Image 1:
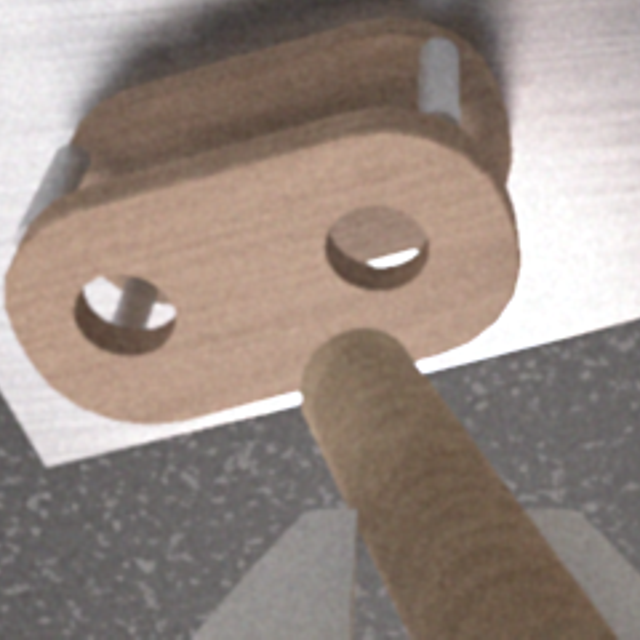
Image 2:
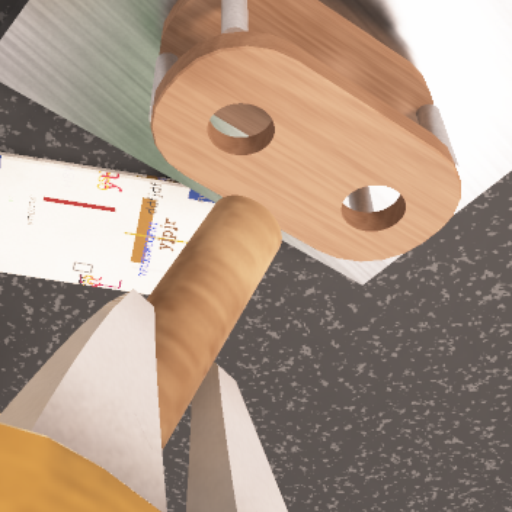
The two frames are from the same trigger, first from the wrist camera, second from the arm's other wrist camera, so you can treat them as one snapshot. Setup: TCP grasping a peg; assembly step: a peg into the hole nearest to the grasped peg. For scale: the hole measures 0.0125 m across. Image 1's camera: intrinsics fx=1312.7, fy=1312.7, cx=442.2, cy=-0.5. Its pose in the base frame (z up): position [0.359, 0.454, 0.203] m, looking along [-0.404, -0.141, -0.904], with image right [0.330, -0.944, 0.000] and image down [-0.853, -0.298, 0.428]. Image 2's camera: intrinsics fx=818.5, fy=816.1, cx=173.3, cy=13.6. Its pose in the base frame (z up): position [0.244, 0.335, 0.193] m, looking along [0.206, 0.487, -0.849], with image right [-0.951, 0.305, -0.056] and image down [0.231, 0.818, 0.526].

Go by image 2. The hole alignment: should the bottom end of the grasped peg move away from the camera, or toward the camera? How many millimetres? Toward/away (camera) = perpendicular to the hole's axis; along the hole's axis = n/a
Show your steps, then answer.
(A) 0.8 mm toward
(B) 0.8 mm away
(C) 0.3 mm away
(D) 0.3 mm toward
Image 2: tip at (246, 226), hole at (240, 129)
Image 1: tip at (358, 385), hole at (377, 248)
Let g be the gap along the axis, d the offset away from image 2's camera, and s the offset to the right in image 2
s ≈ 0.5 mm
In image 2 it looks 15.6 mm out along the axis: 0.64 g + 0.77 d = 15.6
In image 1 it looks 13.9 mm out along the axis: 0.59 g - 0.39 d + 0.71 s = 13.9
Solving: g = 23.5 mm, d = 0.8 mm
=> A

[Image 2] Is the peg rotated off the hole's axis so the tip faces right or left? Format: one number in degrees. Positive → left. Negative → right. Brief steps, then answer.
Tip at (246, 226)
20 mm back along its center line: (189, 313)
If it were straight, that would be at (248, 333)
The difference has a component of 58.7 px left
At about 7.08 px/mm, that's 58.7 / 7.08 = 8.3 mm
Its tail end leans asin(8.3 / 20) = 25° that way, so its tip points right
=> -25

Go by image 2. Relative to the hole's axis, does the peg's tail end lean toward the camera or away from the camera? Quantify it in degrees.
5° toward
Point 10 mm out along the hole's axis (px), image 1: (372, 302)
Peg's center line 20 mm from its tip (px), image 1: (411, 475)
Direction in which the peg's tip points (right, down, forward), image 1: [-0.30, -0.12, 0.95]
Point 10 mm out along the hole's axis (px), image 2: (241, 166)
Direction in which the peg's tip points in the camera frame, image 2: [0.47, -0.42, 0.78]
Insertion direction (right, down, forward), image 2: [0.06, -0.53, 0.85]
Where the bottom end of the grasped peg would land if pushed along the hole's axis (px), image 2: (243, 132)
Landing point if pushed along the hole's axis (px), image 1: (369, 249)
